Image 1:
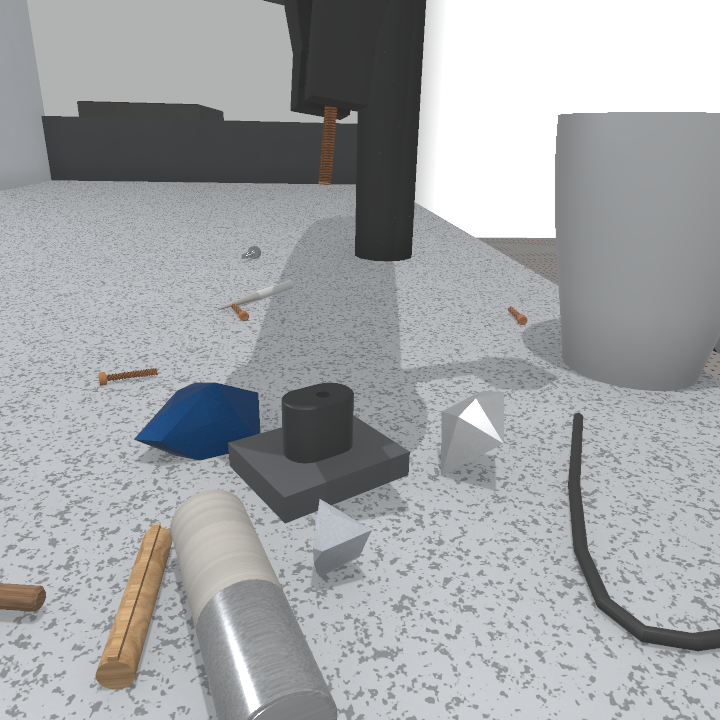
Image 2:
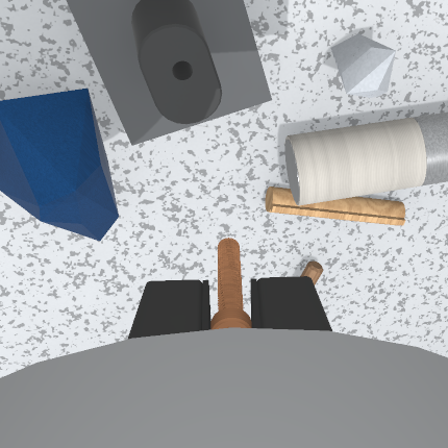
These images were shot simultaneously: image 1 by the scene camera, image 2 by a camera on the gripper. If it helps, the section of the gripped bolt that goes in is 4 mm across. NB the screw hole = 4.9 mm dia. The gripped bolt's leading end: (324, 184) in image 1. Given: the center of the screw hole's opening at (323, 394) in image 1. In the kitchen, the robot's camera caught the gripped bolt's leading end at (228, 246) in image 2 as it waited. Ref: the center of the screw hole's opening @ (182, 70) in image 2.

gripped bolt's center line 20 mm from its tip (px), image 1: (330, 114)
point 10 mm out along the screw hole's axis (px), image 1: (323, 367)
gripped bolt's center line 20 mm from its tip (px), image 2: (230, 312)
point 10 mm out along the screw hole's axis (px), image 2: (187, 90)
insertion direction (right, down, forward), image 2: [-0.24, -0.67, 0.70]
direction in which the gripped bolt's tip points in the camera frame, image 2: [-0.11, -0.58, 0.81]
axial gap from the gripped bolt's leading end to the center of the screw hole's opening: 69.4 mm
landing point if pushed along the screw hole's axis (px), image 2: (181, 68)
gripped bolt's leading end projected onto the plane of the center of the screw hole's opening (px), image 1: (324, 393)

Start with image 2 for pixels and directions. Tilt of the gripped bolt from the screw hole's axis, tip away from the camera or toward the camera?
away

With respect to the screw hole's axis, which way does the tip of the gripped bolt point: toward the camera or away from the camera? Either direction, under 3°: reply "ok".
away

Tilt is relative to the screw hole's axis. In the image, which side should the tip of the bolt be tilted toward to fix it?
Left

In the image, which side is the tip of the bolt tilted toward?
Right

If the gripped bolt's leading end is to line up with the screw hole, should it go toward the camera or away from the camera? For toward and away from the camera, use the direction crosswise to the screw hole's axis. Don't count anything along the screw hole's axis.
away

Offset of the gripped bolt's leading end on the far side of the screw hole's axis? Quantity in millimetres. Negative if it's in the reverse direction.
-0.7
